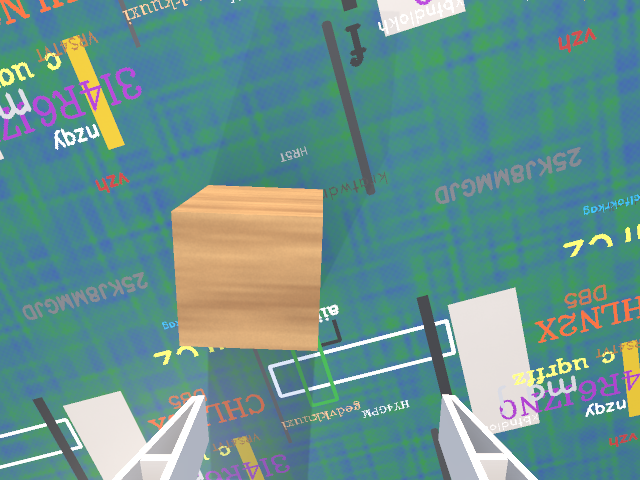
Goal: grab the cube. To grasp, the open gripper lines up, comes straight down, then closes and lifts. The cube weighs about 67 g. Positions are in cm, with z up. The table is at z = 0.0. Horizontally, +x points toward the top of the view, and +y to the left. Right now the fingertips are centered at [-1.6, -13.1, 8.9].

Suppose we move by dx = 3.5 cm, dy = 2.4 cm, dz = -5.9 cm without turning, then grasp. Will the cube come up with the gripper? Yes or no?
Yes

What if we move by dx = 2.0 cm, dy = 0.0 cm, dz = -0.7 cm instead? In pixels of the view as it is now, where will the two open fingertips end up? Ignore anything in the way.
[207, 335] and [439, 334]

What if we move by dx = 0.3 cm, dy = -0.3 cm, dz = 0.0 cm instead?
[217, 408] and [452, 407]
